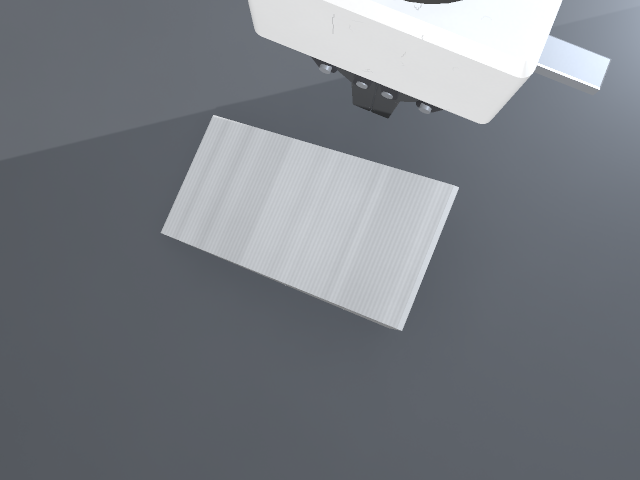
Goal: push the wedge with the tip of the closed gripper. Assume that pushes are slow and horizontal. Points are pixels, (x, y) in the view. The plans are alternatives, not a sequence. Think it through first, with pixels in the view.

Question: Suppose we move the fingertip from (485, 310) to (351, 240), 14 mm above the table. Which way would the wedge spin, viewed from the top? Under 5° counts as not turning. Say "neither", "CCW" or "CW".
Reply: Center of mass: (333, 229)
The line of the push goes through the center of mass.
That leaves almost no lever to turn it.
Answer: neither

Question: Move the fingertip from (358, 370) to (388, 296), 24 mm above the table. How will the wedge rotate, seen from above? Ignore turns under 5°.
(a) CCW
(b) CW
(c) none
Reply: Center of mass: (333, 229)
Looking along the push, its line passes 31 mm right of the center of mass.
Pushing on the right turns it counterclockwise.
Answer: a

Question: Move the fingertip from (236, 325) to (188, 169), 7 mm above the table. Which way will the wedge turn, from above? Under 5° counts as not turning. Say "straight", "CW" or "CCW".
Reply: Center of mass: (333, 229)
Looking along the push, its line passes 51 mm left of the center of mass.
Pushing on the left turns it clockwise.
Answer: CW
